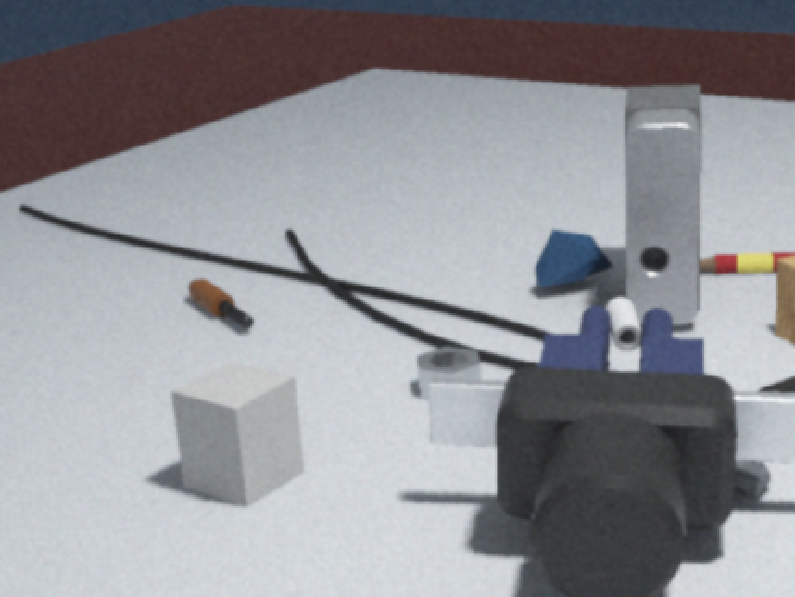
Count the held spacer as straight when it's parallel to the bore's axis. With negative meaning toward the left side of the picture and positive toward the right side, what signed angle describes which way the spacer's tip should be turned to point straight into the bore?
+8°
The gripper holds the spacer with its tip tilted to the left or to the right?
The tip is tilted to the left.
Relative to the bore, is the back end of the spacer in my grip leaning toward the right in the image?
Yes
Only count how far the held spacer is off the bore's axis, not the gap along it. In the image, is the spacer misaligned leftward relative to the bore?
Yes
